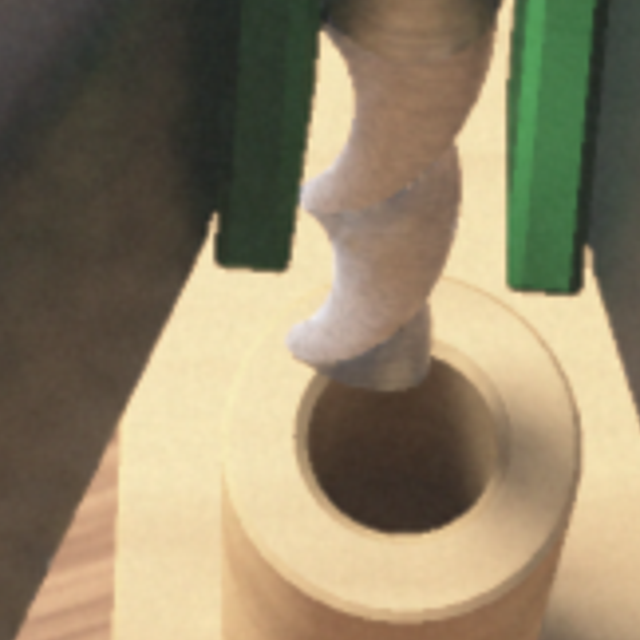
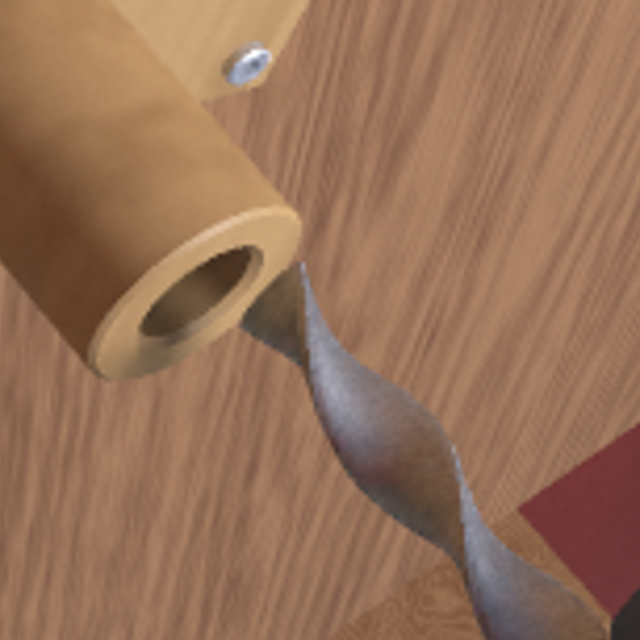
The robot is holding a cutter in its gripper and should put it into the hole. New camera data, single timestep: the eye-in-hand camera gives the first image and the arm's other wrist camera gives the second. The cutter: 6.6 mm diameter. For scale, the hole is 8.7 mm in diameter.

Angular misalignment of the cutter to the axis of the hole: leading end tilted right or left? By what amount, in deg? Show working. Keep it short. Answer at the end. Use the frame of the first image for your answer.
Leading end at (356, 354)
30 mm back along its center line: (398, 72)
If it were straight, that would be at (385, 49)
The difference has a component of 15.4 px right
At about 26.93 px/mm, that's 15.4 / 26.93 = 0.6 mm
Its tail end leans asin(0.6 / 30) = 1° that way, so its leading end points left
Final answer: Left, 1 degree
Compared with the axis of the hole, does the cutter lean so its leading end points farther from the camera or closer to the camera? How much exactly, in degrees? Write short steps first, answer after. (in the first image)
If it were straight, the cutter would be seen about 22° from end-on
It's seen about 20° from end-on
Its tail end leans 22 - 20 = 2° closer to the camera, so its leading end points farther from the camera
Final answer: Farther, 2 degrees
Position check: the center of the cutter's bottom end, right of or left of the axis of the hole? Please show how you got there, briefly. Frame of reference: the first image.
Leading end at (356, 354), hole at (402, 436)
Gap along the axis ≈ 2.7 mm
Pushed straight in, it lands at (354, 376)
Its miss has a component of 54.4 px left
Scale that way ≈ 21.9 px/mm
Offset = 54.4 / 21.9 = 2.5 mm
Final answer: Left
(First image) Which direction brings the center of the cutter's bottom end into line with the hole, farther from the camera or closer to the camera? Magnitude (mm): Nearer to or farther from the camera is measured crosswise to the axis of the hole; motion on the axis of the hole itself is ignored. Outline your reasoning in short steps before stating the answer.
The first image: leading end at (356, 354), hole at (402, 436)
The second image: leading end at (270, 294), hole at (201, 298)
Let g be the gap along the axis, d the offset away from the first image's camera, and s the offset to the right in the first image
s ≈ -2.5 mm
In the first image it looks 3.3 mm out along the axis: 0.35 g + 0.94 d + 0.02 s = 3.3
In the second image it looks 2.6 mm out along the axis: 0.93 g + 0.27 d + 0.24 s = 2.6
Solving: g = 2.7 mm, d = 2.6 mm
Final answer: Closer, 2.6 mm
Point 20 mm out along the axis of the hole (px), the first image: (426, 259)
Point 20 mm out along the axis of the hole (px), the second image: (391, 521)
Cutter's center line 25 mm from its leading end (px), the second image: (501, 582)
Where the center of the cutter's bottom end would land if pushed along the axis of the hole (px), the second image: (245, 265)
